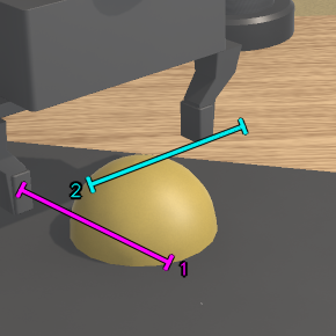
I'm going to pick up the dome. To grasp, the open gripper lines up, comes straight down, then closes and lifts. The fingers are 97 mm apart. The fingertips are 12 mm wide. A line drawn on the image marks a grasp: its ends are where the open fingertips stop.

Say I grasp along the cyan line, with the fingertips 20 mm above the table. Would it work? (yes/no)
no
